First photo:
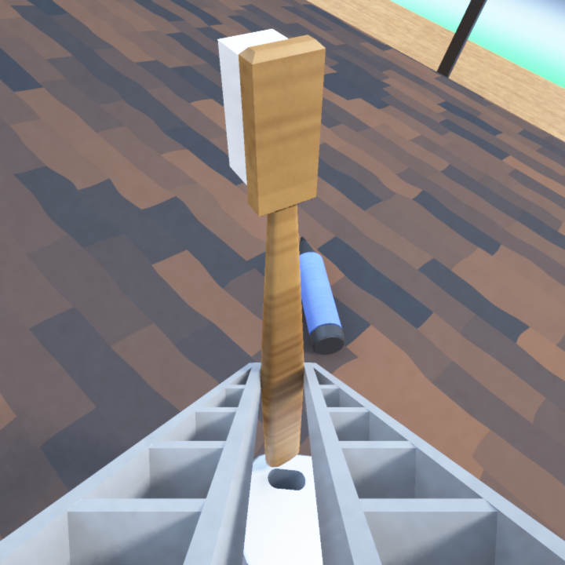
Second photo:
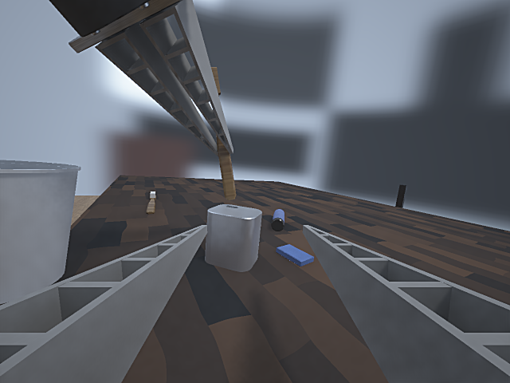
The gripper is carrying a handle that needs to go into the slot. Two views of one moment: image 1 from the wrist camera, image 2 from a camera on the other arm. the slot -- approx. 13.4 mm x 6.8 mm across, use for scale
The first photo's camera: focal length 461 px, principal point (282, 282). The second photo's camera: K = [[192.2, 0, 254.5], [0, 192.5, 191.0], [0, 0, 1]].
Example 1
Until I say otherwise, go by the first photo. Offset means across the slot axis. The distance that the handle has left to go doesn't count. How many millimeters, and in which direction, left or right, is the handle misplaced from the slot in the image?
3.1 mm, left

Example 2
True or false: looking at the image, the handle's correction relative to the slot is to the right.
True

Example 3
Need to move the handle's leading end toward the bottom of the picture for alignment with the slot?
Yes

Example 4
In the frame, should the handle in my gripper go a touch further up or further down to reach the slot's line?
down

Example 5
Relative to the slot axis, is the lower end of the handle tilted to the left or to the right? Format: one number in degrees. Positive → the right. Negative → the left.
14

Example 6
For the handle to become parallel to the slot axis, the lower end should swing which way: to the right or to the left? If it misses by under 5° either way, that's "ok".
Left

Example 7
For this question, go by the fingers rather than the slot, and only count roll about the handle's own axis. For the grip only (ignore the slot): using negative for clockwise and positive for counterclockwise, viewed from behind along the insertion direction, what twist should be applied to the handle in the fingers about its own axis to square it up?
-30°

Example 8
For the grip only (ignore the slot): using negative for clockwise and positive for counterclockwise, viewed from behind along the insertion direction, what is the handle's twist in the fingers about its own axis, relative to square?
30°

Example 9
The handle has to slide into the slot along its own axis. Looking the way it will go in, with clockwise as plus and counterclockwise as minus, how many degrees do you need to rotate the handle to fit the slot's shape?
+30°

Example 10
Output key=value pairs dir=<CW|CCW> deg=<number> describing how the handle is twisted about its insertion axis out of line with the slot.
dir=CCW deg=30
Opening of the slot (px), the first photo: (286, 479)
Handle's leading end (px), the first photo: (282, 459)
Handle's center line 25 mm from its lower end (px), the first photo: (282, 424)
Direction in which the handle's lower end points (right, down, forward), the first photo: [0.00, 0.69, 0.72]
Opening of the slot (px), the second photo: (231, 206)
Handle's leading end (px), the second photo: (231, 199)
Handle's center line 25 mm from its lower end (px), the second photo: (227, 175)
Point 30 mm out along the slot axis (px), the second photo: (234, 177)
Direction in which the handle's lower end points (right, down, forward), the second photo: [0.14, 0.99, 0.08]
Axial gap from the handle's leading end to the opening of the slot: 6.3 mm
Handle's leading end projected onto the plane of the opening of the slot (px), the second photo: (230, 205)
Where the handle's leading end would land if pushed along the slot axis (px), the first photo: (278, 466)

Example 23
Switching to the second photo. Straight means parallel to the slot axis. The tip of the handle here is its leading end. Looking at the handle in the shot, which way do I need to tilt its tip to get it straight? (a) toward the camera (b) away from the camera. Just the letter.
b

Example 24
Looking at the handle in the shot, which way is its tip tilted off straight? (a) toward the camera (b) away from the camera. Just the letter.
a

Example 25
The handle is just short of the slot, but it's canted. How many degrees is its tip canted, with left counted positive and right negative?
-13°
